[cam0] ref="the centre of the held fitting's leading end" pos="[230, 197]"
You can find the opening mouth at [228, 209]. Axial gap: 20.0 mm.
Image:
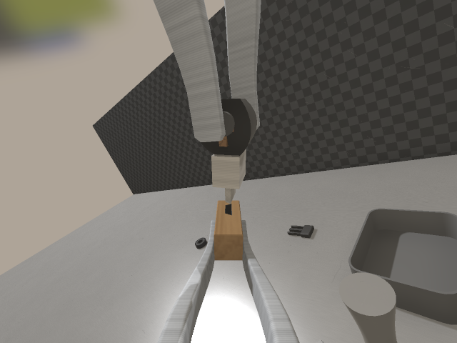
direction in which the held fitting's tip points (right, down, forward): [0.01, 0.95, 0.33]
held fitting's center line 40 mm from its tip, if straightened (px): [230, 110]
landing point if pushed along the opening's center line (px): [230, 233]
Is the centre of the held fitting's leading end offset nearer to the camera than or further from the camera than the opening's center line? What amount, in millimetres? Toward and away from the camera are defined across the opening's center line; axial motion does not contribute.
nearer, 25.2 mm
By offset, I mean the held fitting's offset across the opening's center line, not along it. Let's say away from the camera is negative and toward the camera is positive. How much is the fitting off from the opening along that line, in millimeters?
+25.2 mm
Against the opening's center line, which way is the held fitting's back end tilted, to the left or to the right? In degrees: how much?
0 deg
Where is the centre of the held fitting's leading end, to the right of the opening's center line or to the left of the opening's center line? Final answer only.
right
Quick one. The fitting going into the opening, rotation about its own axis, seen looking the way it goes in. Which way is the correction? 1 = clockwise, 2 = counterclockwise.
2
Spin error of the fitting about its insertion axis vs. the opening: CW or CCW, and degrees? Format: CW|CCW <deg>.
CW 12
